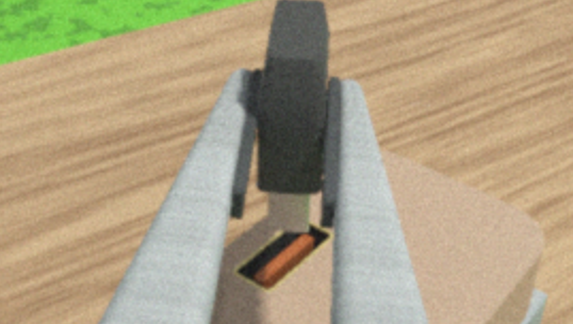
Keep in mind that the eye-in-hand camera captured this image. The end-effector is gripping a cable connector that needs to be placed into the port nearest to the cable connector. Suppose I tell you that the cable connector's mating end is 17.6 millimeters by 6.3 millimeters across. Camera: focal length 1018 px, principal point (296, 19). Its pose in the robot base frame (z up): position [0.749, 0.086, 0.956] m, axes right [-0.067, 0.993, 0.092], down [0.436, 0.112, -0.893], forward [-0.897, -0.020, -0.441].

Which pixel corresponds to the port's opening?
(285, 253)

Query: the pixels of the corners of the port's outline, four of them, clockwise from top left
(234, 272), (299, 218), (332, 235), (268, 291)

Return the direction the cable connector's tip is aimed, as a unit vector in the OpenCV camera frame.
[-0.04, 0.90, 0.44]

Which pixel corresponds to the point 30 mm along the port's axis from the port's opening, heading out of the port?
(302, 92)

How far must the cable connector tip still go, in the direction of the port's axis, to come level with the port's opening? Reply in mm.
11 mm

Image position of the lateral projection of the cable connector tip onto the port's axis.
(291, 196)

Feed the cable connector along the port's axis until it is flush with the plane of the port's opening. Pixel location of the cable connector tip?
(284, 253)

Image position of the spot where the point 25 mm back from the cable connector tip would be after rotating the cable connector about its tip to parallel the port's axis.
(306, 56)

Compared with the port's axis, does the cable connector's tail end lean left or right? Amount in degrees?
left, 3°

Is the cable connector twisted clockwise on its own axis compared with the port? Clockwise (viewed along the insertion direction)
no

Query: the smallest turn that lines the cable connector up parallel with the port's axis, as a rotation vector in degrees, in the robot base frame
[-3, 0, 0]

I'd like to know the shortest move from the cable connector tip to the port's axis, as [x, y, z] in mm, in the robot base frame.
[-0.1, 0.1, 0.0]

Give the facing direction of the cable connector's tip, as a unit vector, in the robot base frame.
[0.00, 0.06, -1.00]
